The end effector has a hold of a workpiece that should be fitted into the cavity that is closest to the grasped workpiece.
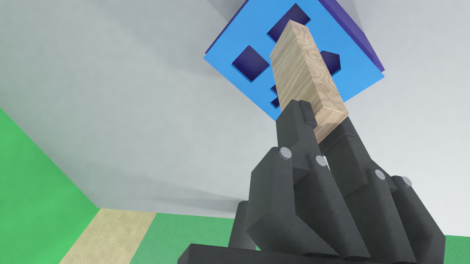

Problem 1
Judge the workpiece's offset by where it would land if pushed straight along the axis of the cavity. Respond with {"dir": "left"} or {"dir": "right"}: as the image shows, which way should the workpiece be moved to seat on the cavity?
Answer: {"dir": "left"}

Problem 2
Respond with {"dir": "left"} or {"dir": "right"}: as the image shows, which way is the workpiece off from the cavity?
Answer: {"dir": "right"}

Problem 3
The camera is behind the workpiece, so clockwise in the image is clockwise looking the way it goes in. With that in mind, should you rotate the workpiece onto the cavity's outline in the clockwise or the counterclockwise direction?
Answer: Rotate it in the clockwise direction.

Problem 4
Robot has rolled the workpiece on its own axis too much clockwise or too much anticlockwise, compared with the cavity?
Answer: anticlockwise

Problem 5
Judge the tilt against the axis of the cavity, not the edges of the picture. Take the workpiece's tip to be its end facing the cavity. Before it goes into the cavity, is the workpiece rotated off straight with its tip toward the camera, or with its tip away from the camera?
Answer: It's rotated with its tip toward the camera.

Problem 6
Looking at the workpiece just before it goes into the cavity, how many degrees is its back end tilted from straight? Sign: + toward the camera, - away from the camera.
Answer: -8°

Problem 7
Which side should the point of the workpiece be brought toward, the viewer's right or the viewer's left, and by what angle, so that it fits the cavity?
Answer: The viewer's right, 15°

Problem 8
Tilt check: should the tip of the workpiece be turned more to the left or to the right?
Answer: right

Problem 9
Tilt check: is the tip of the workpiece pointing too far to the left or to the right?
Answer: left
